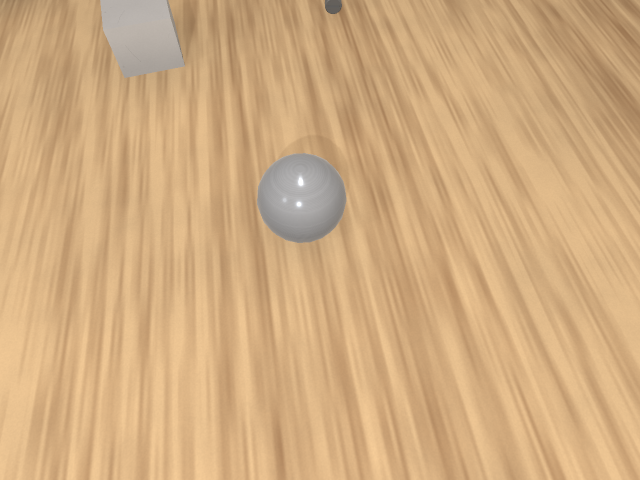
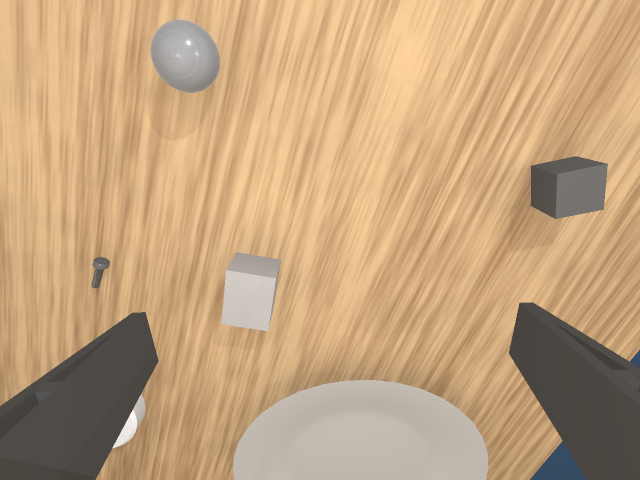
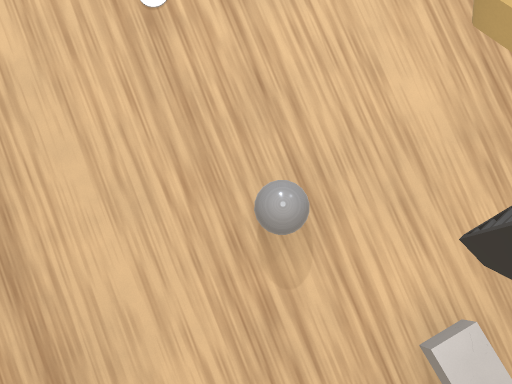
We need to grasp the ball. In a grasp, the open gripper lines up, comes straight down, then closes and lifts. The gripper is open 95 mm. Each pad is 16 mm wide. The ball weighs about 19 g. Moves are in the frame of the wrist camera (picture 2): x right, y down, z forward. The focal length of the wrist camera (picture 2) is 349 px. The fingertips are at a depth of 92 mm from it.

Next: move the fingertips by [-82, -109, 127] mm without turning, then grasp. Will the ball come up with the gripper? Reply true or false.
false

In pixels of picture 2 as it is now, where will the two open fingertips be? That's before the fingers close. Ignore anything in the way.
[119, 108] and [269, 102]
